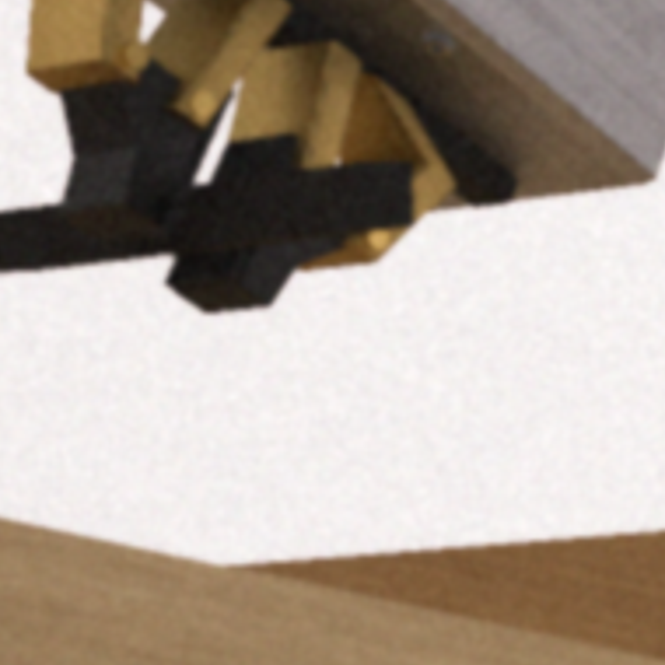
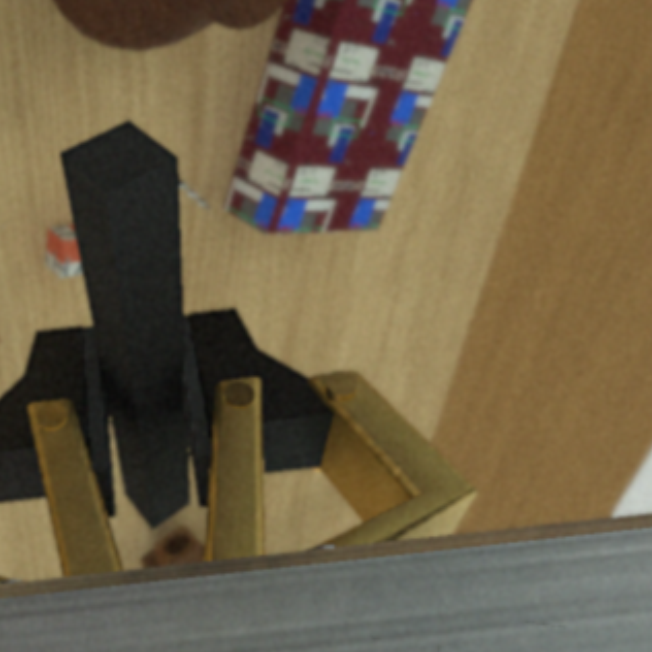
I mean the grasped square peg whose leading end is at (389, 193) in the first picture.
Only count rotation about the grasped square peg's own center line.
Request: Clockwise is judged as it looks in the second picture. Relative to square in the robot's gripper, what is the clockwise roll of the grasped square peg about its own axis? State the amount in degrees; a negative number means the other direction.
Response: -30
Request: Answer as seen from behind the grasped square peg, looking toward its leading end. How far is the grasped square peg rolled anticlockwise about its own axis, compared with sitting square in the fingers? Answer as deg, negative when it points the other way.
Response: -30
